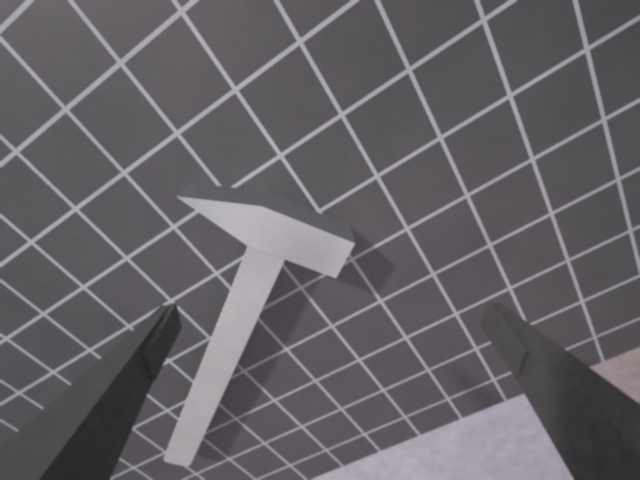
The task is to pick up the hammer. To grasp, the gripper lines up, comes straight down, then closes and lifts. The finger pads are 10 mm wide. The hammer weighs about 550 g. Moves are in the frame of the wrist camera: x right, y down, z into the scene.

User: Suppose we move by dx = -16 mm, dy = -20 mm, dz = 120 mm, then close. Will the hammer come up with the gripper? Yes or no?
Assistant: Yes

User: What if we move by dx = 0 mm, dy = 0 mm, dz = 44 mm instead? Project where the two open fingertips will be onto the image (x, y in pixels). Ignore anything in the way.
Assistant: (220, 293) and (435, 292)

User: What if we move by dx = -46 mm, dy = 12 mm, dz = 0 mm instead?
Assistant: (35, 353) and (341, 350)

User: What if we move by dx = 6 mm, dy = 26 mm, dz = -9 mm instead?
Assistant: (189, 411) and (518, 406)

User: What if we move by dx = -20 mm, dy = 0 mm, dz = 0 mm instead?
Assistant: (115, 315) and (419, 313)
